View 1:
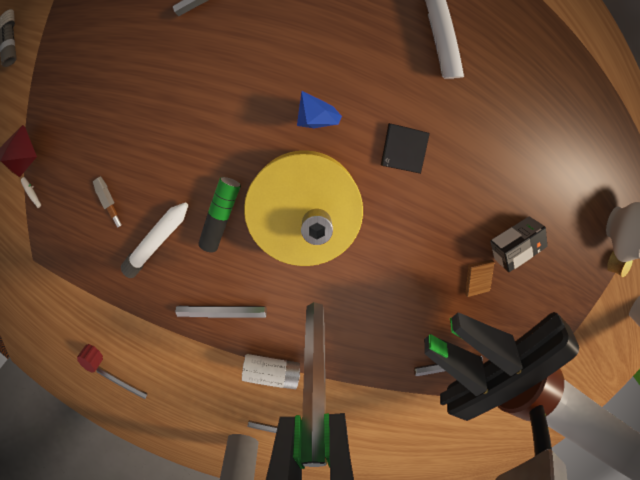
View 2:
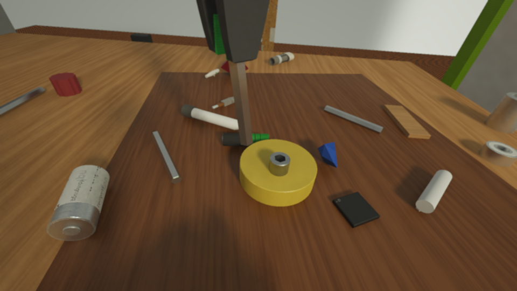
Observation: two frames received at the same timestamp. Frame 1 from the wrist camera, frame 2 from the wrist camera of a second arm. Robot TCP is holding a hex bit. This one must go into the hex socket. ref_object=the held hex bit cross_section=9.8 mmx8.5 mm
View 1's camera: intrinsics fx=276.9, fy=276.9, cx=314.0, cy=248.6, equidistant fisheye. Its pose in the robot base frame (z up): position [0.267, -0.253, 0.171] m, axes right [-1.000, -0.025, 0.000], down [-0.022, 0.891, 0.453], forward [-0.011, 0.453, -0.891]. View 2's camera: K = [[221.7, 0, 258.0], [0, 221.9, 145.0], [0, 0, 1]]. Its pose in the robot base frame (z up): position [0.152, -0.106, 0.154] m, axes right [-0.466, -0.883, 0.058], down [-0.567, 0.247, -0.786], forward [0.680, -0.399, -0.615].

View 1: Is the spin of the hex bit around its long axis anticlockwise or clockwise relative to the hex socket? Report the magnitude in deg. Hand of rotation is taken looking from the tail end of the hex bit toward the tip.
anticlockwise, 9°
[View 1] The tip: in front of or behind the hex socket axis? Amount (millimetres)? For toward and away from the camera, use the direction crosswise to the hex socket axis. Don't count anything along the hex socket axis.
behind, 32 mm
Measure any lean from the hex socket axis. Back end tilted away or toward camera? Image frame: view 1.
away
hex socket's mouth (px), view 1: (317, 231)
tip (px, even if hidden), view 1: (315, 307)
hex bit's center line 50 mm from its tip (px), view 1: (314, 395)
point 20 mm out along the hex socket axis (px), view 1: (317, 247)
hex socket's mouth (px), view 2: (280, 158)
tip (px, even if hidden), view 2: (246, 142)
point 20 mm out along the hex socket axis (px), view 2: (283, 139)
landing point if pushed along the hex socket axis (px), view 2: (245, 169)
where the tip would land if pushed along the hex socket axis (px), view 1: (315, 279)
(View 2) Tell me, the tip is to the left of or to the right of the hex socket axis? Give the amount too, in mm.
left, 27 mm
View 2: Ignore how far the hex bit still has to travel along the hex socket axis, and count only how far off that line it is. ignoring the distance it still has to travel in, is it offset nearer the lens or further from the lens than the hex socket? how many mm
nearer the lens, 17 mm
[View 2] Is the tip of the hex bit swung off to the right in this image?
Yes.
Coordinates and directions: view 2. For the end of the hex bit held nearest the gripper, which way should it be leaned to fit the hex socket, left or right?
right
